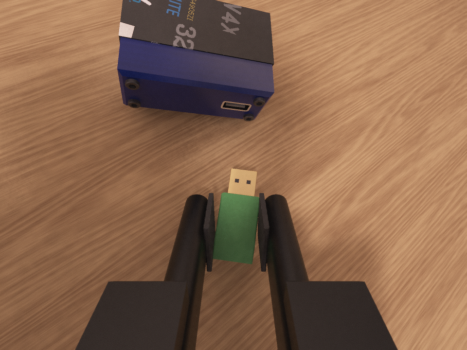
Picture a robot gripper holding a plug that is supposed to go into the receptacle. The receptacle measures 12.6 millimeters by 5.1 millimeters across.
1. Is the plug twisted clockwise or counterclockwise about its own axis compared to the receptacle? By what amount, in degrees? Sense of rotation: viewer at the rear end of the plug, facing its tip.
Counterclockwise, 16°
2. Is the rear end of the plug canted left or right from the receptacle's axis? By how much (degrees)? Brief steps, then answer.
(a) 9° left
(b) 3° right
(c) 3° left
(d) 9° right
Tip at [244, 170]
30 mm back along its center line: [235, 236]
If it were straight, that would be at [246, 237]
The difference has a component of 11.2 px left
At about 2.32 px/mm, that's 11.2 / 2.32 = 4.8 mm
Its rear end leans asin(4.8 / 30) = 9° that way, so its tip points right
=> a
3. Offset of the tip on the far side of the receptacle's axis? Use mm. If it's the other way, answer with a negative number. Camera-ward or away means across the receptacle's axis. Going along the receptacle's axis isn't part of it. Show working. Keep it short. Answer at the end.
Tip at [244, 170], receptacle at [236, 106]
Gap along the axis ≈ 31.9 mm
Pushed straight in, it lands at [241, 109]
Its miss has a component of 3.4 px to the far side
Scale that way ≈ 1.06 px/mm
Offset = 3.4 / 1.06 = 3.2 mm
=> 3.2
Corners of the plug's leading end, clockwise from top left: [231, 167], [257, 171], [256, 174], [231, 170]
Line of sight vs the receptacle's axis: 59°
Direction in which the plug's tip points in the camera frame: [0.13, -0.95, 0.28]
